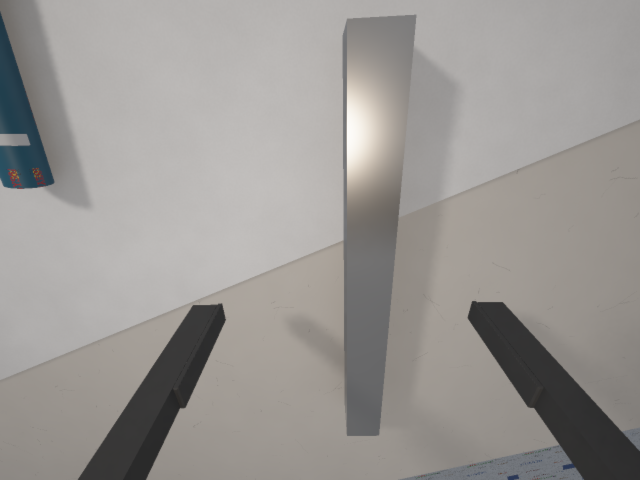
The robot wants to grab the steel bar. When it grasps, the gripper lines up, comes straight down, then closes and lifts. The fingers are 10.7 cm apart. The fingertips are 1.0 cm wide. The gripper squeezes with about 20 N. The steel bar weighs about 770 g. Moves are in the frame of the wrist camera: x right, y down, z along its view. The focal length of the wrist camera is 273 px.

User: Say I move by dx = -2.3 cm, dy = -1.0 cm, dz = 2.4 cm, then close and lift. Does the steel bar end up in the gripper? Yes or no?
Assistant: Yes
